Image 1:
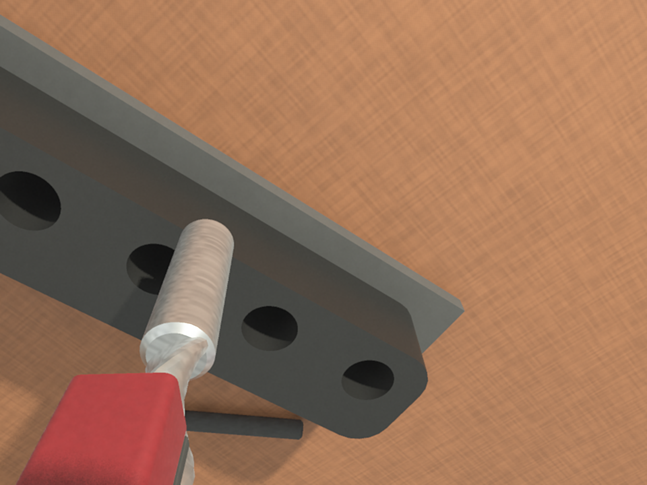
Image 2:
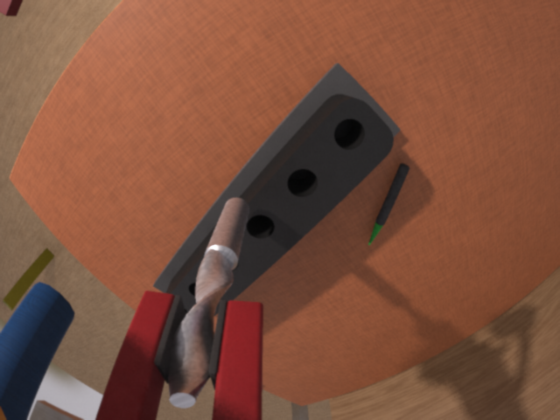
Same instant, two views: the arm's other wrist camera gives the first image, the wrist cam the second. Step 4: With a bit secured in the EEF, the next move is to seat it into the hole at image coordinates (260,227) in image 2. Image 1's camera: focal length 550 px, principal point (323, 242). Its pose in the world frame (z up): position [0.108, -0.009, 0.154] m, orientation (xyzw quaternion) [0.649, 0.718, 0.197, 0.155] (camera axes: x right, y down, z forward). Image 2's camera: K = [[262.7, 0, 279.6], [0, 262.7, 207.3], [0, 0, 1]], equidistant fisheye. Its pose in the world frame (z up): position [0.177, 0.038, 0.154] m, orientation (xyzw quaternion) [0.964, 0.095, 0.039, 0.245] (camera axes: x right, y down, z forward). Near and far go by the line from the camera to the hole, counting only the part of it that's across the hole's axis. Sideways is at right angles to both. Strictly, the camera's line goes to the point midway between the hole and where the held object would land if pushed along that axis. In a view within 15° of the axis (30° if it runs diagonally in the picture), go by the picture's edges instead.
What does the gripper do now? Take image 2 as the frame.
Tilt the bit's tail end 2 degrees right, pivoting on its leading end. Move the bit 13.3 mm right and 13.9 mm farther from the camera. Then slide it straight in.
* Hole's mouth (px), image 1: (157, 270)
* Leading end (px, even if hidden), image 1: (207, 241)
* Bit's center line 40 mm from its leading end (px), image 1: (179, 347)
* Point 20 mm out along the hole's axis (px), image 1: (136, 317)
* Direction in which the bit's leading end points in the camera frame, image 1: [-0.07, -0.45, 0.89]
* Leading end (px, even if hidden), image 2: (237, 207)
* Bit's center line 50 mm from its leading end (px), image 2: (216, 275)
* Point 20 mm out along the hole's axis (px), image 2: (259, 249)
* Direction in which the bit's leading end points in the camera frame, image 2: [0.00, -0.45, 0.89]
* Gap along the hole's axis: 7.2 mm
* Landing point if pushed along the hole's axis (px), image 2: (238, 201)
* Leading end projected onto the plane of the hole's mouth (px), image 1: (212, 226)
